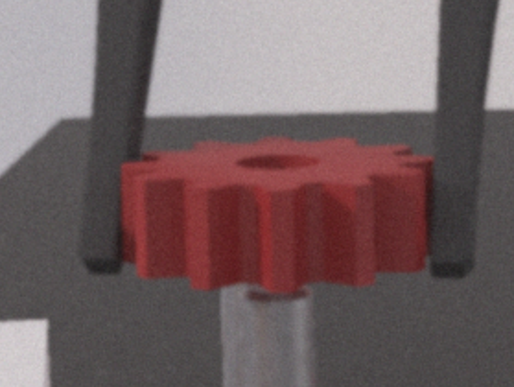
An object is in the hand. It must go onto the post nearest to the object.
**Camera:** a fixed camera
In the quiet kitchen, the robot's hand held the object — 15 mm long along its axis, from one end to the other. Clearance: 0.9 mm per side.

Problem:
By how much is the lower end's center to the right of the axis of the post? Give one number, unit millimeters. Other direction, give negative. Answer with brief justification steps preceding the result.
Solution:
Lower end at (279, 256), post at (275, 286)
Gap along the axis ≈ 4.7 mm
Pushed straight on, it lands at (280, 286)
Its miss has a component of 5.4 px to the right
Scale that way ≈ 6.31 px/mm
Offset = 5.4 / 6.31 = 0.9 mm
=> 0.9
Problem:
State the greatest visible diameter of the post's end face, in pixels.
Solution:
59
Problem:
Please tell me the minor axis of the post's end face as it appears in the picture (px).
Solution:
13
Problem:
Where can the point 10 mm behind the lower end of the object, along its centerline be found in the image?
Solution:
(278, 194)
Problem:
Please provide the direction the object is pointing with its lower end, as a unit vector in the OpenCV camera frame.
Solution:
[0.02, 1.00, 0.08]
